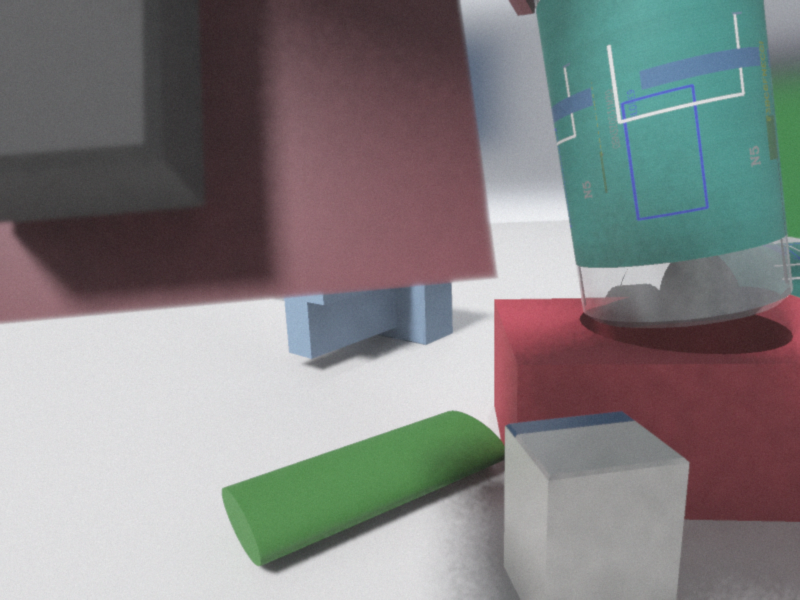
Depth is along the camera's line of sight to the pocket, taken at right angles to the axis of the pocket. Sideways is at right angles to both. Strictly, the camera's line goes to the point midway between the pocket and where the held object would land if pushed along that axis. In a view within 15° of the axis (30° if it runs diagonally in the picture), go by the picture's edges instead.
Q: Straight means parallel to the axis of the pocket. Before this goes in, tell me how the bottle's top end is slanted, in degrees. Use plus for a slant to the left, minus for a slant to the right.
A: +11°

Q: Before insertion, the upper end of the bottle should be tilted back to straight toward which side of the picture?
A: Right

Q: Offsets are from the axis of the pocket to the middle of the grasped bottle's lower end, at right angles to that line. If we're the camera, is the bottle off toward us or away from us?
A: toward us
